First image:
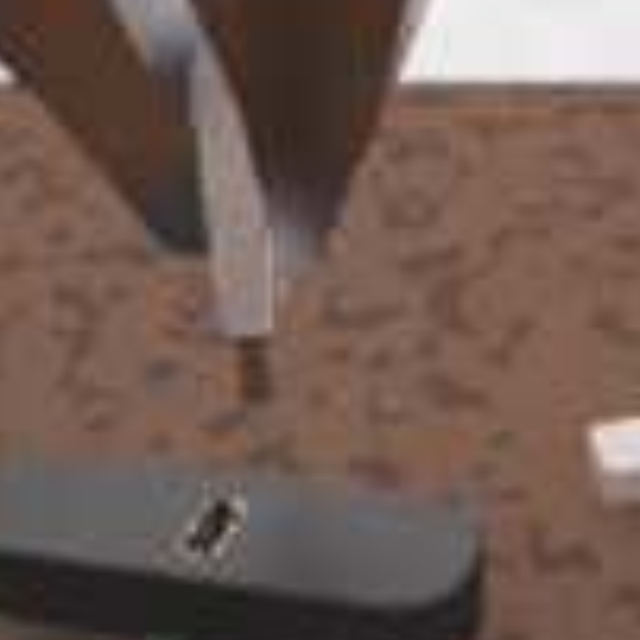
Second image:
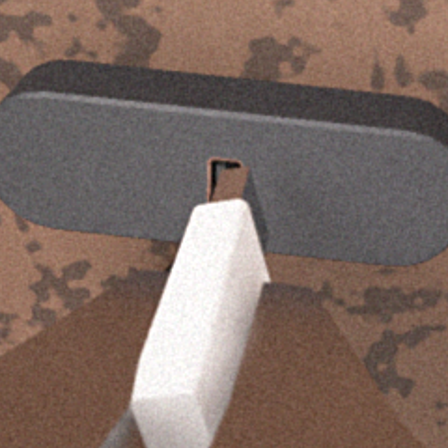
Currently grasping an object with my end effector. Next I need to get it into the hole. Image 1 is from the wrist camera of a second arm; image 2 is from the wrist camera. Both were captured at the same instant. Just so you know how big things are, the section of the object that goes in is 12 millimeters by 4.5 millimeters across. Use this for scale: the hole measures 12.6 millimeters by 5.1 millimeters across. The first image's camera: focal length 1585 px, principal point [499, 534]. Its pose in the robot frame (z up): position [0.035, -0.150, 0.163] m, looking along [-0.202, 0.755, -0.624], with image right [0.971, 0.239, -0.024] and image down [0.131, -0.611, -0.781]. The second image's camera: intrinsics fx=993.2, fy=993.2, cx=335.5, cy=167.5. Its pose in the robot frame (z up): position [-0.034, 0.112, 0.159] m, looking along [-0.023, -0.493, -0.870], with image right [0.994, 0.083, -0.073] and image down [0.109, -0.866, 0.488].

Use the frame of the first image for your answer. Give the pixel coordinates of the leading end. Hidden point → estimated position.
[261, 382]

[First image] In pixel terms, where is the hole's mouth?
[212, 527]

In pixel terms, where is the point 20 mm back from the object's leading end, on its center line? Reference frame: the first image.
[247, 262]

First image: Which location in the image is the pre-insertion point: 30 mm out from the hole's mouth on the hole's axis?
[183, 359]

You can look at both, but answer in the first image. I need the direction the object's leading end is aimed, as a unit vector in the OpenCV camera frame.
[0.01, 0.79, 0.61]

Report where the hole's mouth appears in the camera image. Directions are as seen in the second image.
[224, 192]

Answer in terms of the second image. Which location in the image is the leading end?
[245, 202]

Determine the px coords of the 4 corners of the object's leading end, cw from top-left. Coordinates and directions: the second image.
[220, 170], [249, 165], [269, 234], [240, 238]

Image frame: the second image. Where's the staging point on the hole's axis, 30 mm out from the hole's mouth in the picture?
[189, 297]

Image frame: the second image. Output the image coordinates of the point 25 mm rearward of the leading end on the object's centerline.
[218, 302]

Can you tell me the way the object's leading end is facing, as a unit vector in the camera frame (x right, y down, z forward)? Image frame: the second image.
[0.06, -0.47, 0.88]

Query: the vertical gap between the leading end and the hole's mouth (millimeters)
19.9

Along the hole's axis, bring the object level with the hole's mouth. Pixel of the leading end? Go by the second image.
[263, 140]

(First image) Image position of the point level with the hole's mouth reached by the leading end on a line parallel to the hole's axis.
[276, 489]

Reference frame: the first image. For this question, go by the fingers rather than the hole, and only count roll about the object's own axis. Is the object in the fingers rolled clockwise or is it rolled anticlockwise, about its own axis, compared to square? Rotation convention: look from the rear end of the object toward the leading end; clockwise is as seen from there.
anticlockwise

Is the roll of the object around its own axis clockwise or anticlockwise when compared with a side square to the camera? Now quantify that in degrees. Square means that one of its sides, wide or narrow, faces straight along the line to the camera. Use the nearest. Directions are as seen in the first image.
Hard to tell from this view: somewhere between 22 deg clockwise and 9 deg anticlockwise. I'd look again from closer, or from another side.

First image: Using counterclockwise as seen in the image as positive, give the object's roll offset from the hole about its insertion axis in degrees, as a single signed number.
17

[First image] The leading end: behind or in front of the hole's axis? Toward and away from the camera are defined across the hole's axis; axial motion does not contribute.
behind

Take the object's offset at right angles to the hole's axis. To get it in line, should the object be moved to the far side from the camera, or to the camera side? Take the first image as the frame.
To the camera side, 7.0 mm.

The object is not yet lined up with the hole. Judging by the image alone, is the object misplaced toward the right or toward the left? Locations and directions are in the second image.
Toward the right

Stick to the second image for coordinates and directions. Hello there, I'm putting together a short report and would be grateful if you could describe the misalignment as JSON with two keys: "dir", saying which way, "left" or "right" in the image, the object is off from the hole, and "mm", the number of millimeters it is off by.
{"dir": "right", "mm": 3.6}
